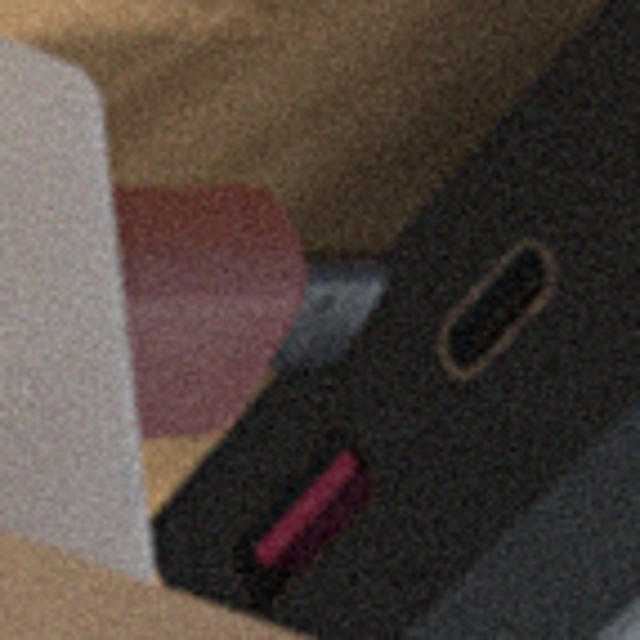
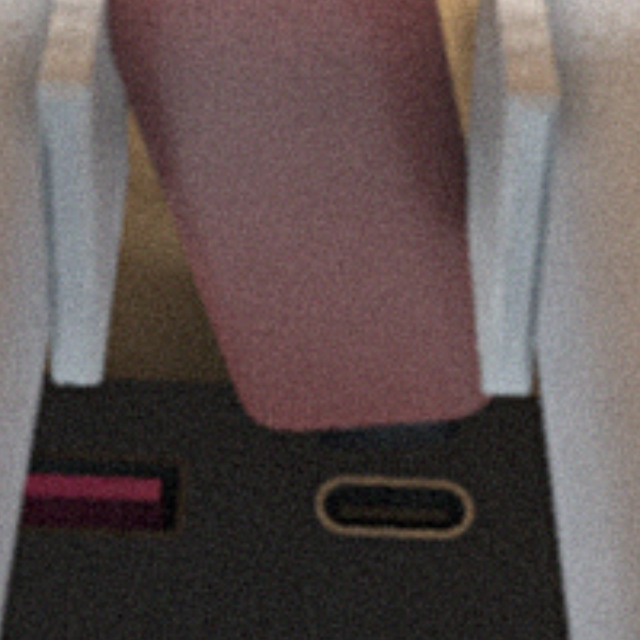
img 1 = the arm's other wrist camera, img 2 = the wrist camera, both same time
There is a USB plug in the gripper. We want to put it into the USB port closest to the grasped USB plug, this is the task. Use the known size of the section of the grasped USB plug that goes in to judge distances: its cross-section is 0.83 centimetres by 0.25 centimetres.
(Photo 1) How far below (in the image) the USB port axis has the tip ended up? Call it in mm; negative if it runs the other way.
1

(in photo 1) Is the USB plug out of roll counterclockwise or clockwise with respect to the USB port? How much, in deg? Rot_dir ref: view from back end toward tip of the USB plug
counterclockwise, 1 degree

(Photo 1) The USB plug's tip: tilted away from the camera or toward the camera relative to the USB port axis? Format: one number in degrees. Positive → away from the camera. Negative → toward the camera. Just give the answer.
-8

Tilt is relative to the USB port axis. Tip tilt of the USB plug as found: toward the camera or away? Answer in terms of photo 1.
As found, the tip is tilted 8° toward the camera.

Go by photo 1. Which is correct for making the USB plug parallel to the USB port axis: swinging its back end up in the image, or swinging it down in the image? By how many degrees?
up, 7 degrees

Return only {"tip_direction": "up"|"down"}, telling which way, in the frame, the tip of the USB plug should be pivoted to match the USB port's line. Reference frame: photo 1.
{"tip_direction": "down"}

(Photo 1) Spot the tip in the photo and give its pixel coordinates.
(354, 307)

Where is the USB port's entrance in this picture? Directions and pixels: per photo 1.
(496, 309)

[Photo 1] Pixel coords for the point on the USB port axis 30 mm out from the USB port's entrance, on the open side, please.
(58, 257)

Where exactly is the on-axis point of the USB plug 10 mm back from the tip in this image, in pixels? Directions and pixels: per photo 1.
(191, 313)

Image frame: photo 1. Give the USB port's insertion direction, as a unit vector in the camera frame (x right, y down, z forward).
[0.84, 0.14, 0.53]

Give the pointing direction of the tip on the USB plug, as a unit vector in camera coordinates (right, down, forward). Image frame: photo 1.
[0.92, 0.01, 0.40]

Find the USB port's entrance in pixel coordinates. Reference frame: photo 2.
(394, 507)

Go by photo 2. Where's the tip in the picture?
(389, 431)

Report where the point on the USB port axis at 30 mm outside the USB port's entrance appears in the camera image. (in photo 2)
(424, 230)

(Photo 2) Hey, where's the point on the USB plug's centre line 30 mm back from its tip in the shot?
(299, 110)

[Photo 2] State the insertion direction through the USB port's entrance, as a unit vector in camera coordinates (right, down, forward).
[-0.01, 0.59, 0.81]

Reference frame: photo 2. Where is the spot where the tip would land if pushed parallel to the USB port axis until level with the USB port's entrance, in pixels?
(382, 512)

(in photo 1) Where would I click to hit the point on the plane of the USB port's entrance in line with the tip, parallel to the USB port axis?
(491, 323)

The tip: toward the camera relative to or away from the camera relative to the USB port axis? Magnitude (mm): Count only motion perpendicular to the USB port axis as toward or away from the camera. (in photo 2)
0 mm

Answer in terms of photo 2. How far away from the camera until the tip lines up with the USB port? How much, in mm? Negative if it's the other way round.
0
